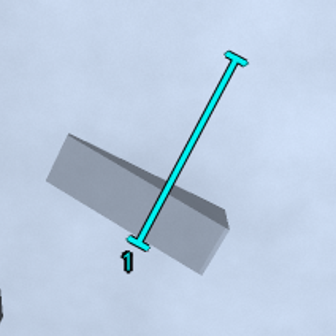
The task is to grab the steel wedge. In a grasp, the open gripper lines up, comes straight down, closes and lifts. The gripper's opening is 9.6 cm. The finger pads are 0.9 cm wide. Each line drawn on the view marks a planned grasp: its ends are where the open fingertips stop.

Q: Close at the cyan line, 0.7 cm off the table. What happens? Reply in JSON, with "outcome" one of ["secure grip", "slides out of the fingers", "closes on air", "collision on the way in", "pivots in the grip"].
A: {"outcome": "secure grip"}
